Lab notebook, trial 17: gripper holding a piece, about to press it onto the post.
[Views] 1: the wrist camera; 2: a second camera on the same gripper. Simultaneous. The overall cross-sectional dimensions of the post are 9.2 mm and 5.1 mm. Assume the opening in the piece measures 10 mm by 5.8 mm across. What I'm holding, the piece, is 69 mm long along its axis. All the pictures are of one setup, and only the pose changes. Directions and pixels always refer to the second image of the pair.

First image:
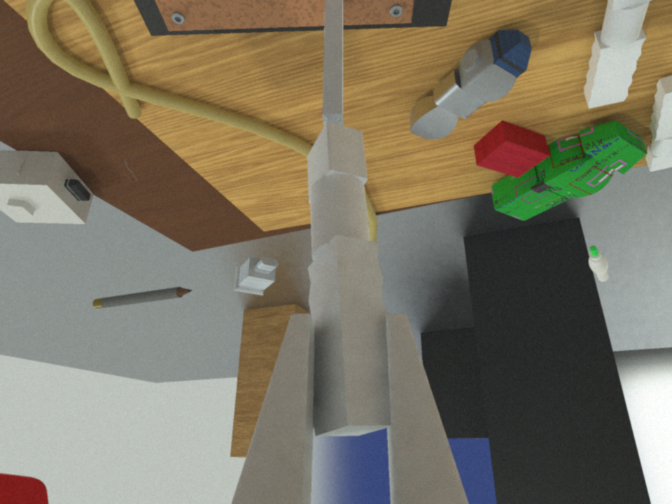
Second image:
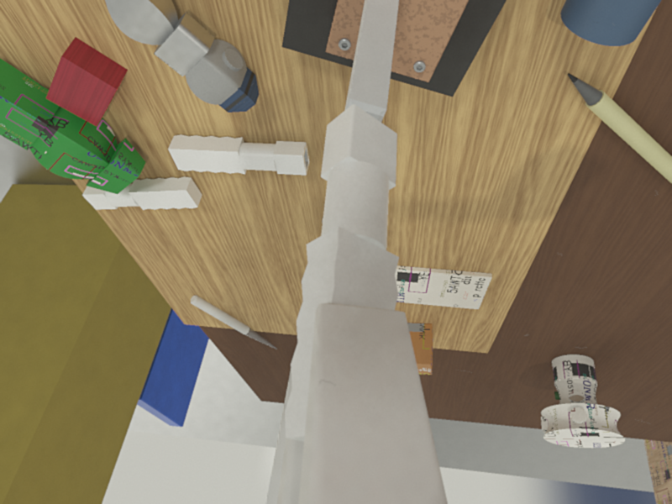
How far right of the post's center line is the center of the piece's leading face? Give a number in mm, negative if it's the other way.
0.0

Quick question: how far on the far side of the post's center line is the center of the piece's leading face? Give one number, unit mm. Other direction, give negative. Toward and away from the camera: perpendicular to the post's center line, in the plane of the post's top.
0.2

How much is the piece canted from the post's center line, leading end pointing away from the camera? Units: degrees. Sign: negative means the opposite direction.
-4

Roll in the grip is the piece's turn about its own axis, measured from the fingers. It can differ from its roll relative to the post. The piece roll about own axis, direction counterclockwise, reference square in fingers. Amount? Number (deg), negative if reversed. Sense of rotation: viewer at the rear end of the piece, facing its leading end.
-26

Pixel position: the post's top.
(364, 115)

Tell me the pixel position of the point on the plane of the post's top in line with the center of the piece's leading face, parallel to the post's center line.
(364, 116)

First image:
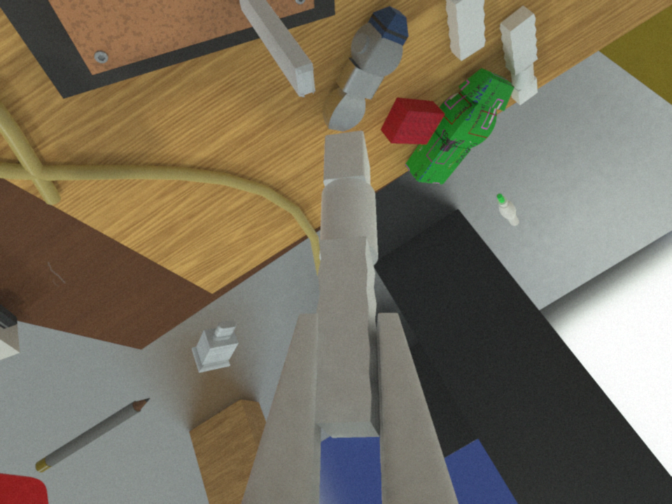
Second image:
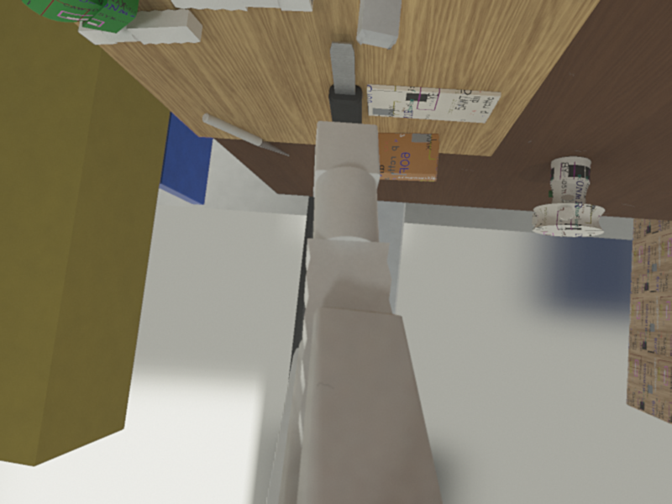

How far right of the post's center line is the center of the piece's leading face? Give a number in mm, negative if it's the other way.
-5.1

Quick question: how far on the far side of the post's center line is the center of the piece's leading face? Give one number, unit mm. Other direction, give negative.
-0.6

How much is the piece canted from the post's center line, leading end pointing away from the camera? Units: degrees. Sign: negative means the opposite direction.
26

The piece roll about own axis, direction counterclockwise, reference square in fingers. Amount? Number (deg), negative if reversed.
8

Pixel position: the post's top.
(376, 43)

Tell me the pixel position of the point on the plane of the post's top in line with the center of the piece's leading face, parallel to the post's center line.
(355, 40)

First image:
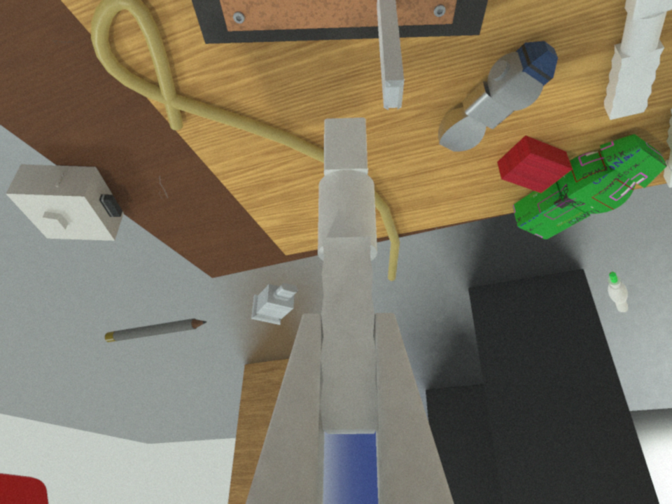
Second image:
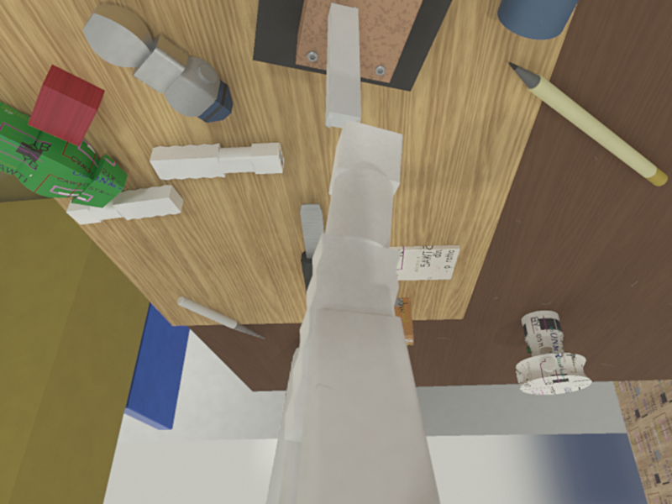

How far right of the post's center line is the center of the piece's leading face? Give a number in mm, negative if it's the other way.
6.6

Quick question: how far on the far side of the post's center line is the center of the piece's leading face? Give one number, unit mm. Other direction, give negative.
-12.0

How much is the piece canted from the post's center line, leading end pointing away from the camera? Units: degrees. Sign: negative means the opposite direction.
1

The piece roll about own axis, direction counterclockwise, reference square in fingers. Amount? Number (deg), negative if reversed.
0

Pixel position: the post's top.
(343, 124)

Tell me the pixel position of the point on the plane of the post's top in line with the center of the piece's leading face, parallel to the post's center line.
(367, 89)
